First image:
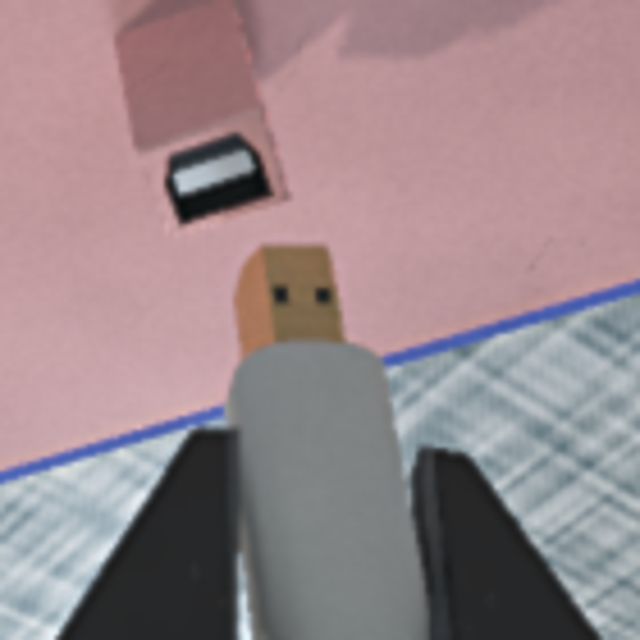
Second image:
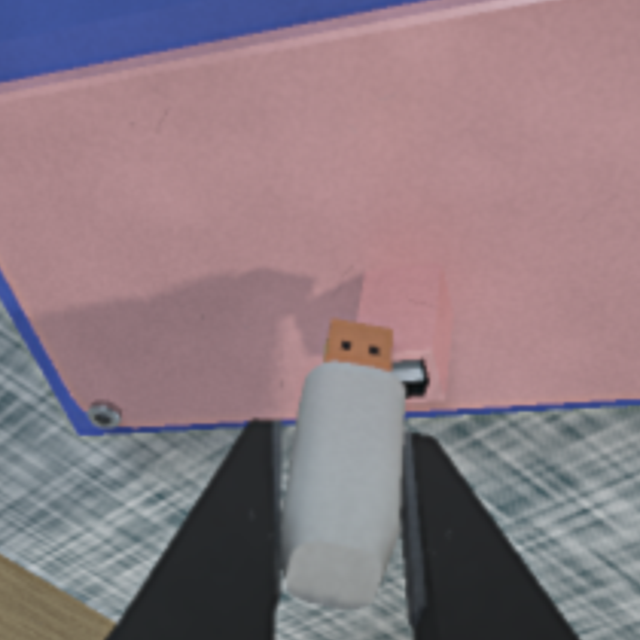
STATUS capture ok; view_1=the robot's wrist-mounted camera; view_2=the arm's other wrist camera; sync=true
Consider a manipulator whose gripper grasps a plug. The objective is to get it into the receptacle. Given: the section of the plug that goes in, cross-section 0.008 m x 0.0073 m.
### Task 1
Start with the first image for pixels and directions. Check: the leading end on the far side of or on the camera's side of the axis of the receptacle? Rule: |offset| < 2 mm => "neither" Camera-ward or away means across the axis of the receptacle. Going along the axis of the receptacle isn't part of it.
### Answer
far side
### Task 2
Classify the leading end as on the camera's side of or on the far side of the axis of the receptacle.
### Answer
far side
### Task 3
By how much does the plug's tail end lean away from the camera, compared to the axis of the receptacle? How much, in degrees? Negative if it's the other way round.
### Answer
10
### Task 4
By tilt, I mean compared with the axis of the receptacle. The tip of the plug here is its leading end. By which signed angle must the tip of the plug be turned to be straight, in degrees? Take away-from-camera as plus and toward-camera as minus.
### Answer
+10°
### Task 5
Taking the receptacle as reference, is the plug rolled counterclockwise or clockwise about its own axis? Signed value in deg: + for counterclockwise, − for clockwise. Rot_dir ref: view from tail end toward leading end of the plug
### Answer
-23
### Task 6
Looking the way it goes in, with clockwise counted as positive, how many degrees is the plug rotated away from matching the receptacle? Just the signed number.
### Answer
+23
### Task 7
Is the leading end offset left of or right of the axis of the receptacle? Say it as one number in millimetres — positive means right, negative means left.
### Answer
4
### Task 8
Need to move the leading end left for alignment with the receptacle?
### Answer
yes
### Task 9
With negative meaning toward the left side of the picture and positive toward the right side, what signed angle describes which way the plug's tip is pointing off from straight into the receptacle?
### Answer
+5°
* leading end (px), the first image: [286, 270]
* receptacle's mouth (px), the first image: [214, 177]
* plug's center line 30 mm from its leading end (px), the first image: [331, 575]
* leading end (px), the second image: [356, 344]
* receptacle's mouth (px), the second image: [398, 380]
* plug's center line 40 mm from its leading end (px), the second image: [334, 564]
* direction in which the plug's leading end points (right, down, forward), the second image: [0.20, -0.64, 0.74]
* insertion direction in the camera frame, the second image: [0.23, -0.76, 0.60]
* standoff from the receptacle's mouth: 3 mm
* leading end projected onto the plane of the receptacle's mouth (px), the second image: [359, 331]
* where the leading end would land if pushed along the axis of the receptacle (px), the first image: [281, 251]
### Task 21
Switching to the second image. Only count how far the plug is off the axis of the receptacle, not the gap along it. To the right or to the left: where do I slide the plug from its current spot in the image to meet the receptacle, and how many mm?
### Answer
To the right, 6 mm
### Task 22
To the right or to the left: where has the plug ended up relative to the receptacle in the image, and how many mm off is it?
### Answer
To the left, 6 mm
